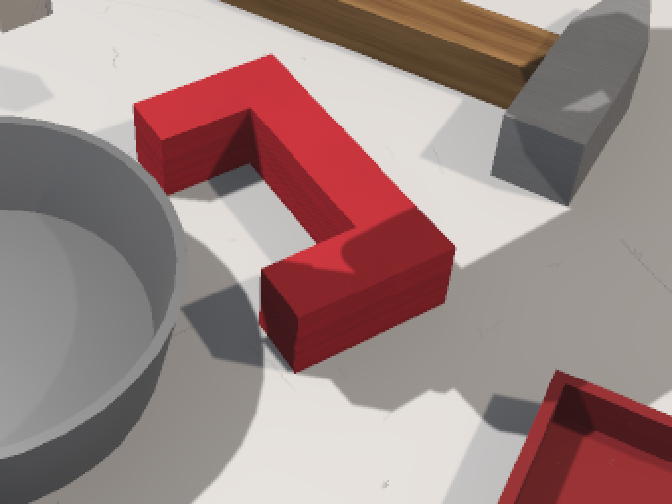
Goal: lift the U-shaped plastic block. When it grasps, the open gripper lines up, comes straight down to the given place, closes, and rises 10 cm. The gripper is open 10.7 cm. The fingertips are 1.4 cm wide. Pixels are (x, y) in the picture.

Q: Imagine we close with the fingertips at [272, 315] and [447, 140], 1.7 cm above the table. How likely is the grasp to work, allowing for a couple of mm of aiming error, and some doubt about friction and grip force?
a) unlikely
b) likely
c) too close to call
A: c
